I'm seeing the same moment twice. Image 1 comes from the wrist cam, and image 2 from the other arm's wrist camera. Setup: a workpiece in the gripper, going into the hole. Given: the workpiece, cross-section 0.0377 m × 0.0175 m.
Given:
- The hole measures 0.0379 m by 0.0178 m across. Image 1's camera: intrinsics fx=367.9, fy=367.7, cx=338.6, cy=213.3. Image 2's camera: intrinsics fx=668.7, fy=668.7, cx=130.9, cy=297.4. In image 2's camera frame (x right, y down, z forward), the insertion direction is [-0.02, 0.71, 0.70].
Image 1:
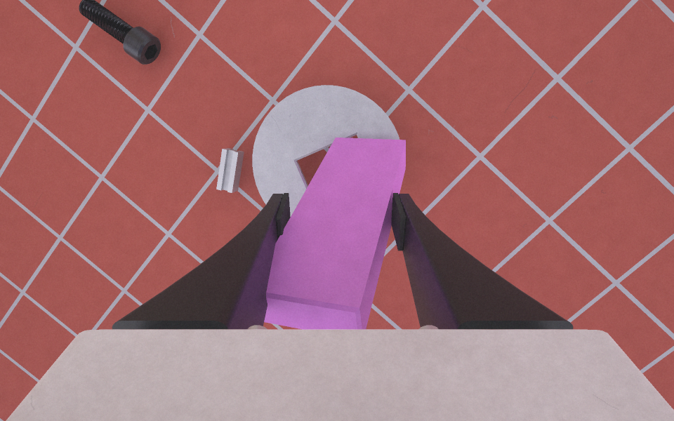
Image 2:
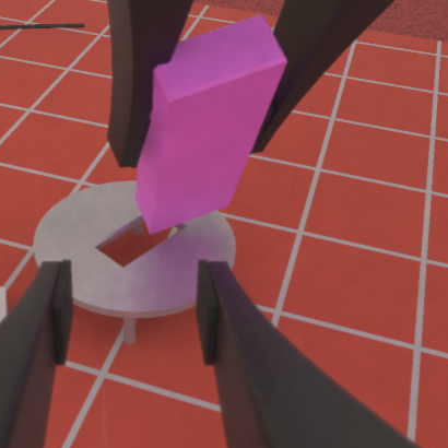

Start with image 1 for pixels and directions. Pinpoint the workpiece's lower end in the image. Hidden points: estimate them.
(371, 152)
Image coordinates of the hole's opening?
(331, 162)
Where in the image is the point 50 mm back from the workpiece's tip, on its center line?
(348, 209)
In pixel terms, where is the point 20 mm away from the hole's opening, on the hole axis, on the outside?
(326, 165)
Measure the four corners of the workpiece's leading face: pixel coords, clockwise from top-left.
(338, 138), (403, 140), (403, 165), (341, 162)
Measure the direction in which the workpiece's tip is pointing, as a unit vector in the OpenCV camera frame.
[0.27, -0.63, 0.73]
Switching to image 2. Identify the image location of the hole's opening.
(140, 235)
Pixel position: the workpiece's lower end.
(181, 203)
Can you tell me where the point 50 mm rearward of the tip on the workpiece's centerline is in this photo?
(194, 149)
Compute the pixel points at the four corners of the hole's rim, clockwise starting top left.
(94, 245), (155, 208), (184, 226), (123, 265)
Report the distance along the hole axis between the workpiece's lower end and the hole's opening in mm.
7 mm
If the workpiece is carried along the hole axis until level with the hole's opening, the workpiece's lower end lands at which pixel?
(180, 216)
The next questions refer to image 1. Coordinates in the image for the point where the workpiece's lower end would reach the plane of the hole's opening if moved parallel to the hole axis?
(371, 151)
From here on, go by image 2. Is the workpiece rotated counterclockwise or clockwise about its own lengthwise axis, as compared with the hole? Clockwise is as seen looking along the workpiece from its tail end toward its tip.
Clockwise
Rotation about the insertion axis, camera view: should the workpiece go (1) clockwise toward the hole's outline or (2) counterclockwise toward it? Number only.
2
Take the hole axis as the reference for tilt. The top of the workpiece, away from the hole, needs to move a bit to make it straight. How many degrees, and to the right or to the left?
2° to the left
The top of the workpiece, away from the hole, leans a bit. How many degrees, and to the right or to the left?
2° to the right
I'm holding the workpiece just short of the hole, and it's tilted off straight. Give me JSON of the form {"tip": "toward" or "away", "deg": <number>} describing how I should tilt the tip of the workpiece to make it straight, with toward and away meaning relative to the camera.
{"tip": "toward", "deg": 30}
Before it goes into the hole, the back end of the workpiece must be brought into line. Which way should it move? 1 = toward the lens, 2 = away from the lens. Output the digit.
2
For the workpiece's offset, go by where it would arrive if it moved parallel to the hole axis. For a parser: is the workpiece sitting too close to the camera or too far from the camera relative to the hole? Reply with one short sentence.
It is too far from the camera.
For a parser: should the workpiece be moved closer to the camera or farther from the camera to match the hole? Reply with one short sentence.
It should be moved closer to the camera.
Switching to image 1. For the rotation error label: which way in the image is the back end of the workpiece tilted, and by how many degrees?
Left, 10°
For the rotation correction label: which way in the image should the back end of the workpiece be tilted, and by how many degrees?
Right, 10°
